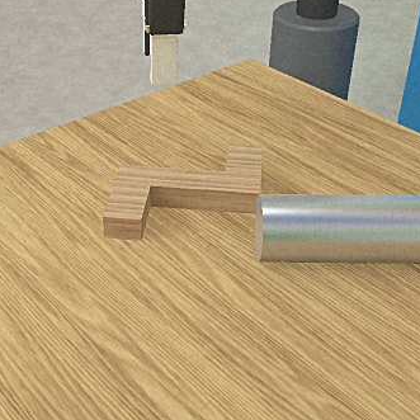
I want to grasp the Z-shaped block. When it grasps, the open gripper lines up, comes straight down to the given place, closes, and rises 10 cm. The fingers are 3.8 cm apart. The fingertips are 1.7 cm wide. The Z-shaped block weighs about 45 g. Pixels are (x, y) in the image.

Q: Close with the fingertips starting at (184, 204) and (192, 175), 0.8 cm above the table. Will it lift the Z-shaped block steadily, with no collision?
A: Yes
